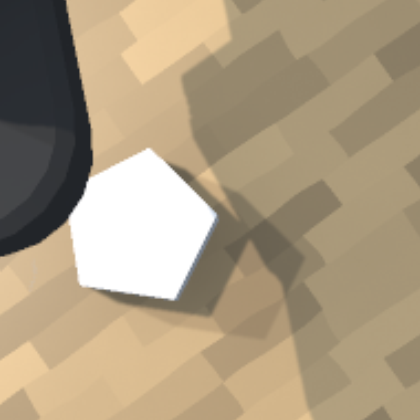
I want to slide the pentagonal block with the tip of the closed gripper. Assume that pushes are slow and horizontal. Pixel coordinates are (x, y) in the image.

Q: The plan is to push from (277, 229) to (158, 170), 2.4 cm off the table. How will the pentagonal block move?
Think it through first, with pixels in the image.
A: In the image, it goes mostly left.
The center of mass is at (140, 230).
The push's line passes above the center of mass.
Pushing left, above the center of mass, turns it counterclockwise.
Answer: It slides, and turns counterclockwise by about 40° (seen from above).
